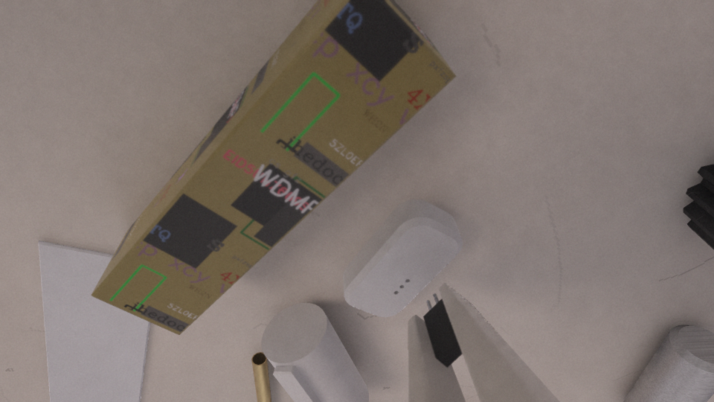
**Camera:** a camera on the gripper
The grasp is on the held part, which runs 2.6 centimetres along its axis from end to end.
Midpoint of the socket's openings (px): [402, 287]
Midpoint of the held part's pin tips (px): [434, 295]
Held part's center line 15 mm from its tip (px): [445, 323]
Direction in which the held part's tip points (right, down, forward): [0.00, -0.24, 0.97]
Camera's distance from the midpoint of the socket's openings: 12.1 cm
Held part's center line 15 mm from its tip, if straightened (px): [447, 342]
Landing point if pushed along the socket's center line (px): [433, 288]
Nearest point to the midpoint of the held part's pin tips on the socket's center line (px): [403, 293]
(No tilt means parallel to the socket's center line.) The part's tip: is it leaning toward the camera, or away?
away
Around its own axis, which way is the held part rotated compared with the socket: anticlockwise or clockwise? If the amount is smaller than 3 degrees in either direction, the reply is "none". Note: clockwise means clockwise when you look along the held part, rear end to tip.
Clockwise
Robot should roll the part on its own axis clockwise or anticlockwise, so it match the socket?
anticlockwise
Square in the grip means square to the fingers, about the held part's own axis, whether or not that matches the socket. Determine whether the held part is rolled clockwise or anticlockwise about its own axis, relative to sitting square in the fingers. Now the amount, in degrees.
3 degrees clockwise
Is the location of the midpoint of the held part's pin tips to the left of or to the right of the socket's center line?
Right
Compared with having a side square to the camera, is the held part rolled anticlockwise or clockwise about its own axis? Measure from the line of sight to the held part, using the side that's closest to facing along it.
Anticlockwise
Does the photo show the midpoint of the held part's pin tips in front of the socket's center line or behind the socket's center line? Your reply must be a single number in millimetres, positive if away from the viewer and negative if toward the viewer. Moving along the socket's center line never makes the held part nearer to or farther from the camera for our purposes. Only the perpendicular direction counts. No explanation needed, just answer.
3.2
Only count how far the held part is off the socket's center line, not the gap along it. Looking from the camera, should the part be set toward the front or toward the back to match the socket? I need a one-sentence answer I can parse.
It should be set toward the front.
